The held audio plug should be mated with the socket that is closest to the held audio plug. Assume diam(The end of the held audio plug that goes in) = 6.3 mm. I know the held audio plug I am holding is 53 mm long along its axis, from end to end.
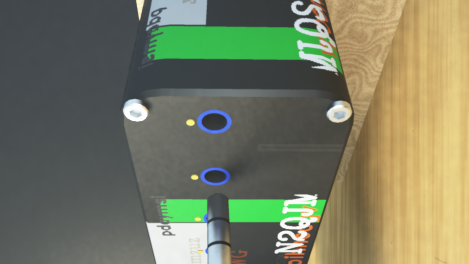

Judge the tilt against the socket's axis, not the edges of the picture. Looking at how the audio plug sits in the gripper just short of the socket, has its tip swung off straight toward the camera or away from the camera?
Its tip has swung 4.6° away from the camera.
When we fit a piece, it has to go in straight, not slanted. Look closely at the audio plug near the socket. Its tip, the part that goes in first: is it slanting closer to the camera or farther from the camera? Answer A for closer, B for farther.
B
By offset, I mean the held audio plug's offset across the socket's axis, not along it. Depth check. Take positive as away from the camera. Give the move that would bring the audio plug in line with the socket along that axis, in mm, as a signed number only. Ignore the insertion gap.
-2.6
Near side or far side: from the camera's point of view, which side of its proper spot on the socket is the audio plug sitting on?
Far side
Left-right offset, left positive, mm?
-0.8 mm
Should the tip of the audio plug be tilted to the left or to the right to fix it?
The tip should be tilted to the right.
